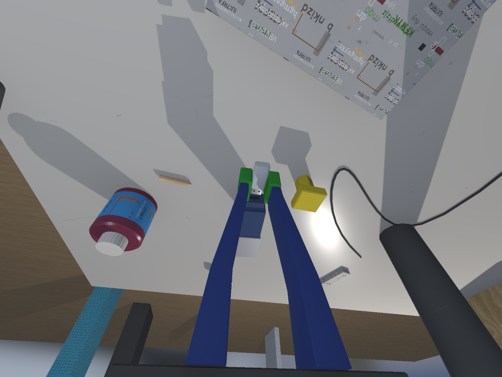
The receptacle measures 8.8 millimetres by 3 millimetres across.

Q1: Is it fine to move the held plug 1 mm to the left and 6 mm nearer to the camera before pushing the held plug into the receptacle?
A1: Not yet. That move goes the wrong way. Swing the held plug's back end 2 deg to the left, pivoting on its leading end. Move the held plug 1 mm to the left and 6 mm further from the camera. Then slide it straight in.
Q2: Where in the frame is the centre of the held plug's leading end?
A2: (255, 193)
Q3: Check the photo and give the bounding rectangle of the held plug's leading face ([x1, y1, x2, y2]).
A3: [250, 191, 261, 195]
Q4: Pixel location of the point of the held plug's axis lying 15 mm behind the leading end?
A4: (259, 177)
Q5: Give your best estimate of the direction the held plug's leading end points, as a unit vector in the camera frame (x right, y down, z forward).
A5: [-0.16, 0.74, 0.65]
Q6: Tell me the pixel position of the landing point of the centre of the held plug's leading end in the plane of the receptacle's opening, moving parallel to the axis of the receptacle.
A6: (254, 202)
